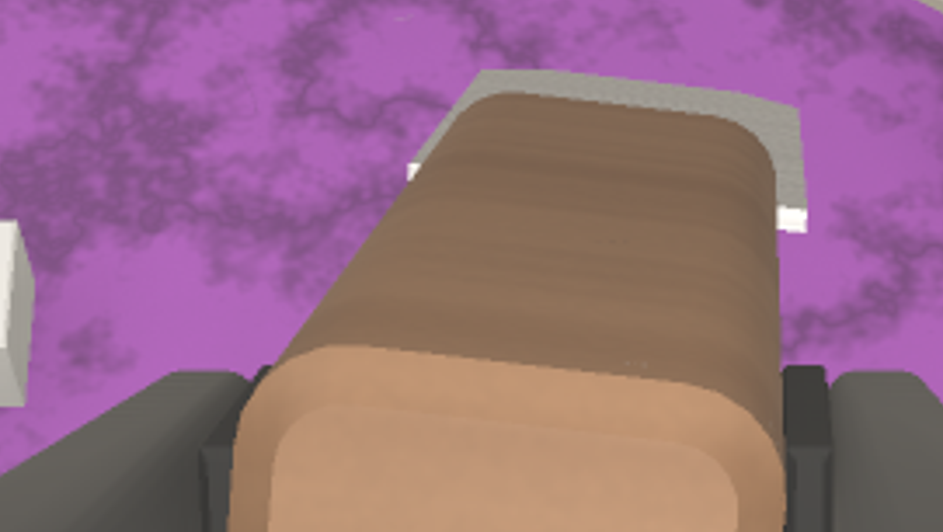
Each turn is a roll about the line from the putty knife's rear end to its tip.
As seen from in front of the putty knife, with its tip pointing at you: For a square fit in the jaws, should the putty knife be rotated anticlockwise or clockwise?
clockwise
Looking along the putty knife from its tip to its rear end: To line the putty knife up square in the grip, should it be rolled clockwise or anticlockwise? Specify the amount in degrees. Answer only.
7° clockwise
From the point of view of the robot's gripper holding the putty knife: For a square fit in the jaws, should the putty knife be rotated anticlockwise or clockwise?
anticlockwise
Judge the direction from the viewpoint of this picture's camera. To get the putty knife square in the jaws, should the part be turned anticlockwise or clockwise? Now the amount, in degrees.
7° anticlockwise
